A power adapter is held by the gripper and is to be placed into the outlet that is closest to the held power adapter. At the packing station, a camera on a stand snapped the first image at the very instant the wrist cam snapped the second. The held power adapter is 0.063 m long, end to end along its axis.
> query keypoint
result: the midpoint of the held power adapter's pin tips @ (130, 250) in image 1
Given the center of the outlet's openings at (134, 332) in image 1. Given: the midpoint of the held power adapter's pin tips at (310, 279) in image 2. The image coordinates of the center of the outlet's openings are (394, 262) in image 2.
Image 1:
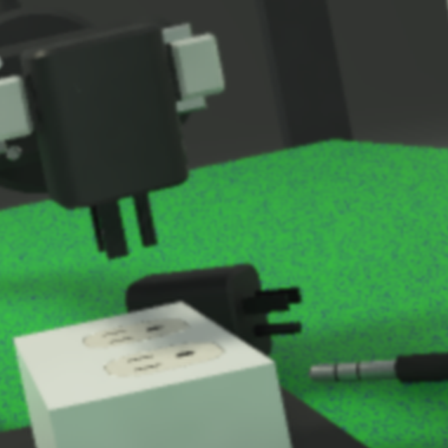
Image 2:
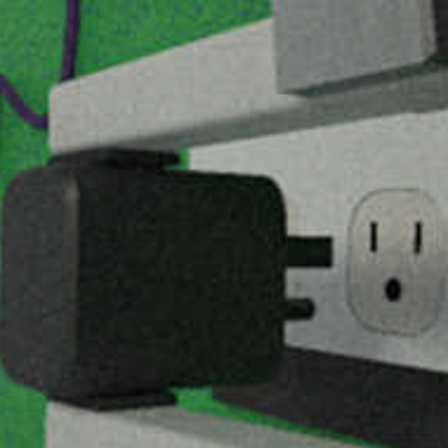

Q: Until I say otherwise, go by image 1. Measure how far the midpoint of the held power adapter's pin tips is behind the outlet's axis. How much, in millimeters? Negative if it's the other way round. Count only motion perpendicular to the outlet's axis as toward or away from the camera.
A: -1.9
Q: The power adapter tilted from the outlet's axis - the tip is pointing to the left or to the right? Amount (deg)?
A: 0 degrees
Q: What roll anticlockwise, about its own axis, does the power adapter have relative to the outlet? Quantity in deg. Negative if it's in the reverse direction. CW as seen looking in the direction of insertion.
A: 3
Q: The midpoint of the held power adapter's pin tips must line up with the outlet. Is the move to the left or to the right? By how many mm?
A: Left, 3.6 mm
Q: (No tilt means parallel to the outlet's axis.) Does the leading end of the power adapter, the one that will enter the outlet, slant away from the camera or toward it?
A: away
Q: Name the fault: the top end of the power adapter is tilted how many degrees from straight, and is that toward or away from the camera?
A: 5 degrees toward the camera
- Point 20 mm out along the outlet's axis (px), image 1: (121, 266)
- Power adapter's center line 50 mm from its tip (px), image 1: (97, 82)
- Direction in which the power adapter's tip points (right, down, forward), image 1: [0.22, 0.96, 0.16]
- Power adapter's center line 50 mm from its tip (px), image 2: (95, 278)
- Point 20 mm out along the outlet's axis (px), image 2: (334, 262)
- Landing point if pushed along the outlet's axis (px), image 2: (385, 277)
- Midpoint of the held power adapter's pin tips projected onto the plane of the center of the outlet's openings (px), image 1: (147, 331)
